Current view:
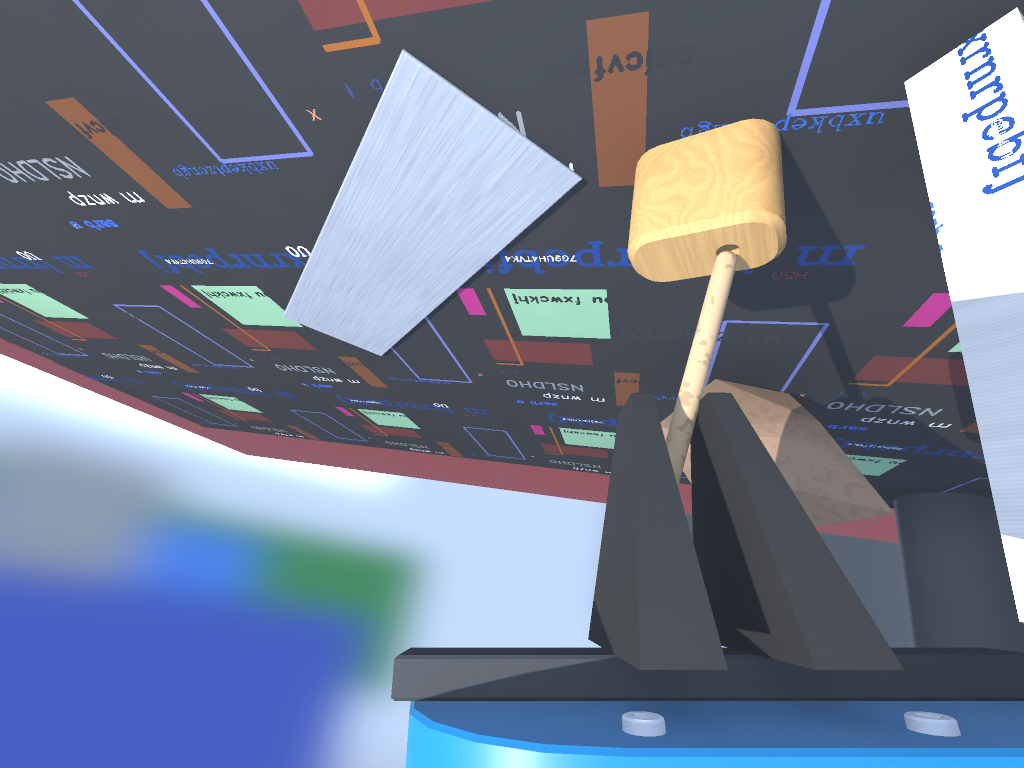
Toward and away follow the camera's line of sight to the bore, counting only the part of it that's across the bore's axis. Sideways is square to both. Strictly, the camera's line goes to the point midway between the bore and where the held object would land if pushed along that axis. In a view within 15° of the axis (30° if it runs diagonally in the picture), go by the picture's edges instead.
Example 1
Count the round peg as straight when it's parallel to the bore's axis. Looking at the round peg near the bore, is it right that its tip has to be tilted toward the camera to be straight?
No
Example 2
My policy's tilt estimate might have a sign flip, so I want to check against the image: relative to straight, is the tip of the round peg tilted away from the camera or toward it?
The tip is tilted toward the camera.
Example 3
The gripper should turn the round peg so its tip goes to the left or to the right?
So the tip goes to the left.
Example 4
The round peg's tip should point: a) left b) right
a
